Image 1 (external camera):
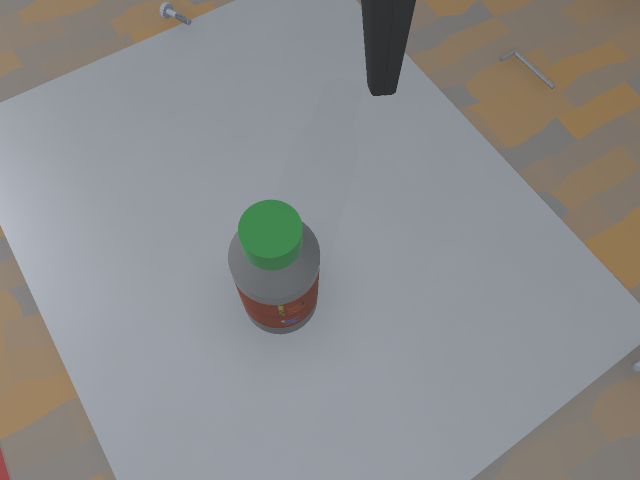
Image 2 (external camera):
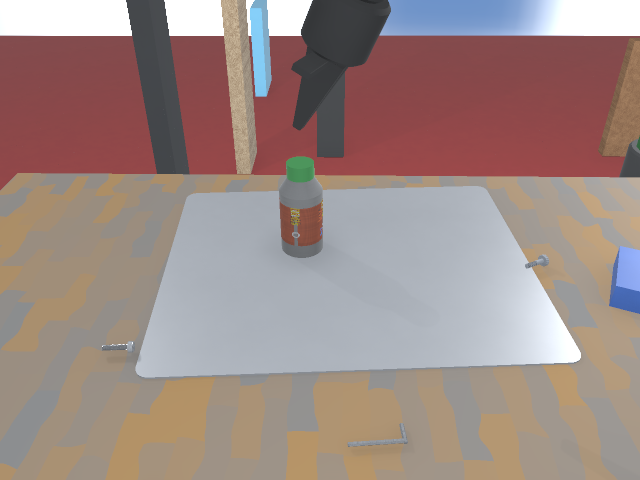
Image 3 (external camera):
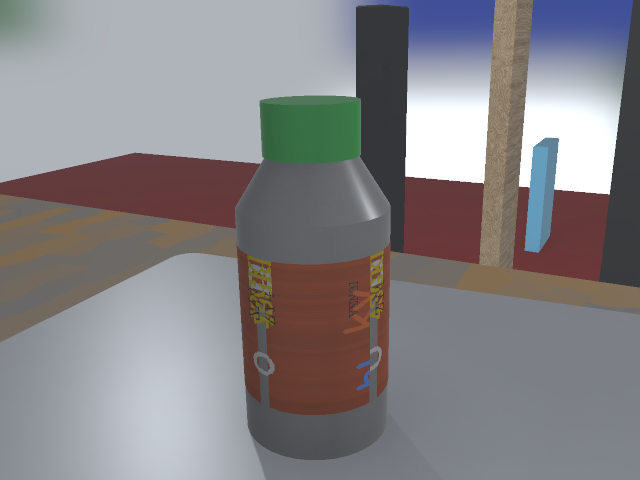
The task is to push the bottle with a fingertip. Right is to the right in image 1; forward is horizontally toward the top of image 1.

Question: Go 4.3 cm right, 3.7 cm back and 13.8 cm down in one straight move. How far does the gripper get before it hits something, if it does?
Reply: All the way
